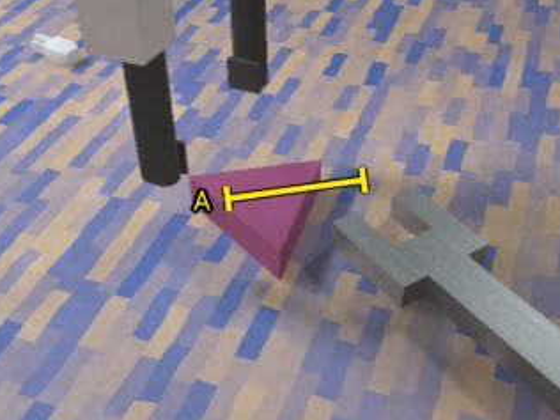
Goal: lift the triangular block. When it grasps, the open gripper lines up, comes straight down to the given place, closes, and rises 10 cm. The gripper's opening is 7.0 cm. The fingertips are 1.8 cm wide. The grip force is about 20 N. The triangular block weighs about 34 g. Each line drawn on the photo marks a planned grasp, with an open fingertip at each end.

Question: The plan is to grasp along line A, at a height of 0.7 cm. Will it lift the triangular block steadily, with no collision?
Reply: No
